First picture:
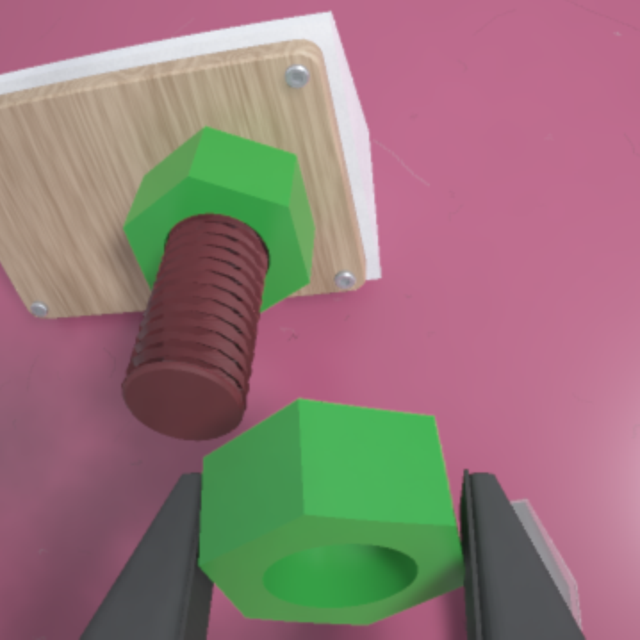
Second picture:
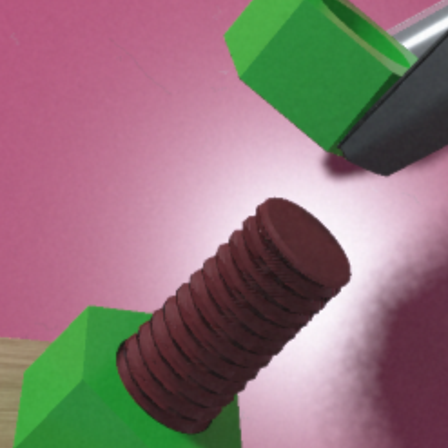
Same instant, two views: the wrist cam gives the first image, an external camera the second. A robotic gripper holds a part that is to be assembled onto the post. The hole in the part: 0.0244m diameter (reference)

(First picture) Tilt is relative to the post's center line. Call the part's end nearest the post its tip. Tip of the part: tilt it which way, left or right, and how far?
6° to the right
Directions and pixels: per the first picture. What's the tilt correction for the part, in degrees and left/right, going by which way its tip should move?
6° right
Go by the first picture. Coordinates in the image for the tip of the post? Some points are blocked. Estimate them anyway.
(182, 407)
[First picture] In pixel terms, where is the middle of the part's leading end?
(331, 472)
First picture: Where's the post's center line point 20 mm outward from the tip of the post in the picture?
(162, 498)
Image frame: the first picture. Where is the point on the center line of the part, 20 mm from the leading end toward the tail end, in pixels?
(340, 576)
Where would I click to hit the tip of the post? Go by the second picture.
(309, 238)
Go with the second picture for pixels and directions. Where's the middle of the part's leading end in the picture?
(303, 104)
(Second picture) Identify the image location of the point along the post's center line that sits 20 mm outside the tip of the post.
(379, 167)
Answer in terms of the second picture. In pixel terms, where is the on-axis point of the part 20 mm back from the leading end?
(363, 31)
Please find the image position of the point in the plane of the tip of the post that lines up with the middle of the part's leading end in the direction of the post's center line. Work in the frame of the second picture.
(263, 145)
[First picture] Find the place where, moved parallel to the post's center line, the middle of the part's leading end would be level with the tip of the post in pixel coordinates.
(334, 415)
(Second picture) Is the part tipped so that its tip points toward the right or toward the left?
Its tip points toward the right.
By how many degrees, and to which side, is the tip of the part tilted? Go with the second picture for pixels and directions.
4° to the right
